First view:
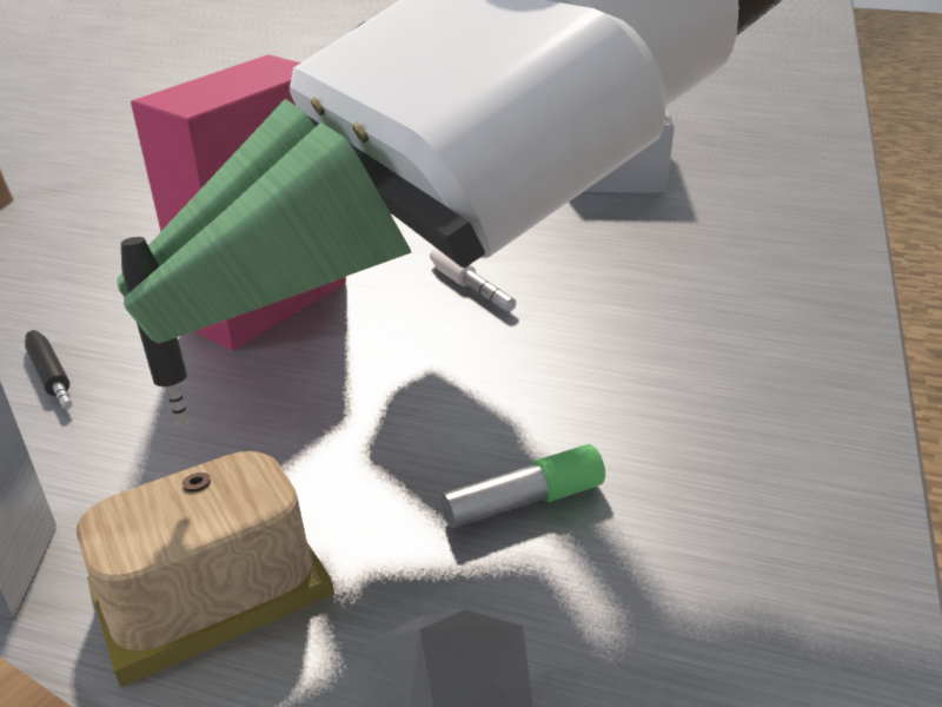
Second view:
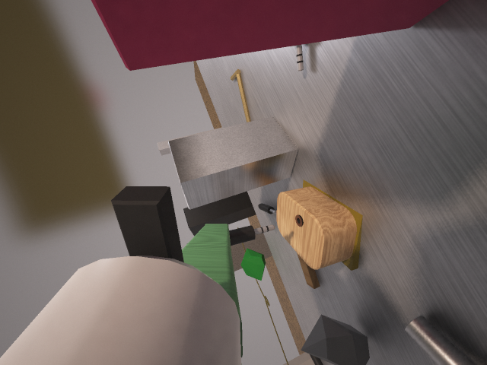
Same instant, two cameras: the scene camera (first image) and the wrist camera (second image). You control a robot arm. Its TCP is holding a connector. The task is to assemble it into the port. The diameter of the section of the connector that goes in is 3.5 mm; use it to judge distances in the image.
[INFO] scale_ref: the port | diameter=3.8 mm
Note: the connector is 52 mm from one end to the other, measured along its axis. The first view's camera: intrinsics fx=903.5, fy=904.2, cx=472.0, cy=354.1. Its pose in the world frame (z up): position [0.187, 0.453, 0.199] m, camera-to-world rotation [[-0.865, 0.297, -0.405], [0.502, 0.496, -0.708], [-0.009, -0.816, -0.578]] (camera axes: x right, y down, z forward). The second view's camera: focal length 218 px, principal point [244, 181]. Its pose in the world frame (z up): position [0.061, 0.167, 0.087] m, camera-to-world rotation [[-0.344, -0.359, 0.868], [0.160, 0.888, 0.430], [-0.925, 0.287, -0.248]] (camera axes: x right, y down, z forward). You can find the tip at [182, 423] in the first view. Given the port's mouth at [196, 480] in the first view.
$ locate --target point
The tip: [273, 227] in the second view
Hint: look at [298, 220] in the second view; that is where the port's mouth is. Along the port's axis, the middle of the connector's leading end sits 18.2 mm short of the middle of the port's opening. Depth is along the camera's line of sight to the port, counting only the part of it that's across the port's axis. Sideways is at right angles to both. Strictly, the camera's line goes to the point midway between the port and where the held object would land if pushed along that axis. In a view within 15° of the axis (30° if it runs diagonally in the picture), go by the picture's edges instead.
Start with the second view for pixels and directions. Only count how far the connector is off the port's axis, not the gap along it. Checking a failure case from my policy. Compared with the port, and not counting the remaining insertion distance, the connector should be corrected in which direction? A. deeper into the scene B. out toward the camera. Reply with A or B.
A

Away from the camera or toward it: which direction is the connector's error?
Toward the camera.

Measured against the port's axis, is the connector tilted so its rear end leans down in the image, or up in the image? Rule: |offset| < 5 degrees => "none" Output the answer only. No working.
none

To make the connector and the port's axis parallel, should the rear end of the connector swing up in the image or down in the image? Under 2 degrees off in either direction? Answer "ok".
ok
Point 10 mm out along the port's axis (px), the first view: [188, 450]
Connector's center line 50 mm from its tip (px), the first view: [134, 249]
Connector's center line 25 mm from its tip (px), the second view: [235, 236]
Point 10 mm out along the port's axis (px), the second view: [284, 224]
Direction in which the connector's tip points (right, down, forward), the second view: [0.94, -0.16, 0.30]
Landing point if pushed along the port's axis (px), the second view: [299, 220]
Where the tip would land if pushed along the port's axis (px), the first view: [197, 479]

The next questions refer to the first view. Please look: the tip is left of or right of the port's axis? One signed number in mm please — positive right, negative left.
+0.5
